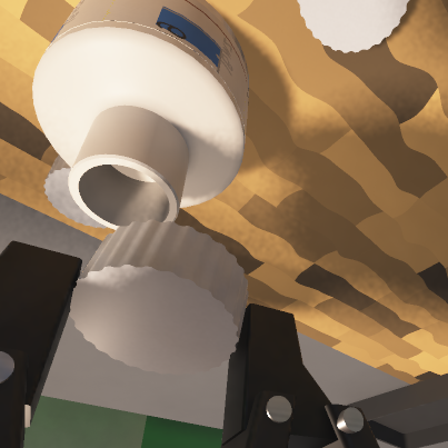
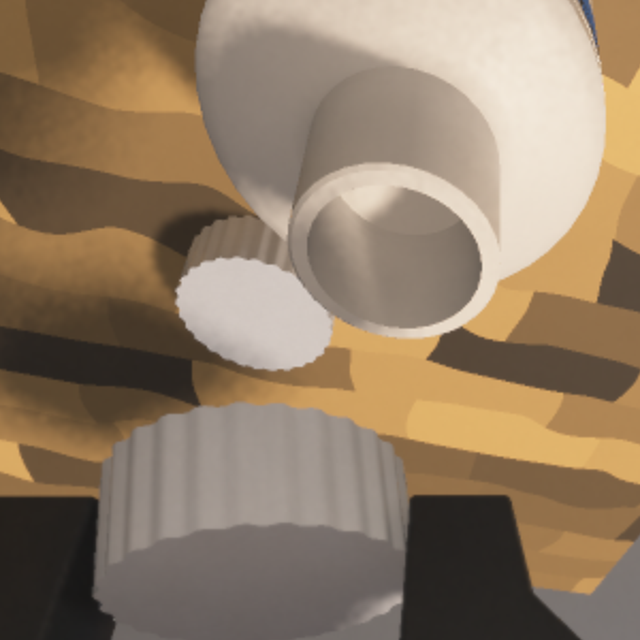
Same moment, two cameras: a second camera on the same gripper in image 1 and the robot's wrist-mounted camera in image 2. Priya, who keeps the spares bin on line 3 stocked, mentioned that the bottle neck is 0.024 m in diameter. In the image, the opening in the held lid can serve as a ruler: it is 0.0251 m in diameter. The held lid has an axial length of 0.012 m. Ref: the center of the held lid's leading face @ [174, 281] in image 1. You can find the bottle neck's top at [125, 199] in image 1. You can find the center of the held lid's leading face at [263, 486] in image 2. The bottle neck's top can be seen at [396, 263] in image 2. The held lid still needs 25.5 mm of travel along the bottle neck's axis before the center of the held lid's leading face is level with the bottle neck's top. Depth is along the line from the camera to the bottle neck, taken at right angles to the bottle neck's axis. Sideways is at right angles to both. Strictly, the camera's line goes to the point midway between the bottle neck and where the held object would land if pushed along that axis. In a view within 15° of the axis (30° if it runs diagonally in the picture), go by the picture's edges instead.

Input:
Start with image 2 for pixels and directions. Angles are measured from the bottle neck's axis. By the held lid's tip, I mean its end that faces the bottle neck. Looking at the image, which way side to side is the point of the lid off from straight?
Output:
Left
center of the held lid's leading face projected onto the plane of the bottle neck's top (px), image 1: [190, 195]
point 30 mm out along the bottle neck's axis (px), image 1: [92, 305]
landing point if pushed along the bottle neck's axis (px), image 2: [296, 316]

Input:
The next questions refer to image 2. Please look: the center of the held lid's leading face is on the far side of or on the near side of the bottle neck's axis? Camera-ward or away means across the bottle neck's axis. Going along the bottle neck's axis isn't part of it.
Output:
far side
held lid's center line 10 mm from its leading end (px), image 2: [266, 573]

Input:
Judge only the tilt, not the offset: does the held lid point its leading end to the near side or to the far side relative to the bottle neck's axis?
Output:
near side

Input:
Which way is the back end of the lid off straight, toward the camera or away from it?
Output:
Away from the camera, by 3.6°.

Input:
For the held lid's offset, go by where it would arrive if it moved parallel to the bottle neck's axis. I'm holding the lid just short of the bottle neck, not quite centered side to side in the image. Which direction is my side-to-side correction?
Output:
Rightward.

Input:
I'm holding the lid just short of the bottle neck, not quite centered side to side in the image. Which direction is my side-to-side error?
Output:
Leftward.
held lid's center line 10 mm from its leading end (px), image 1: [159, 319]
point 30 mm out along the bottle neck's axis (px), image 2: [374, 474]
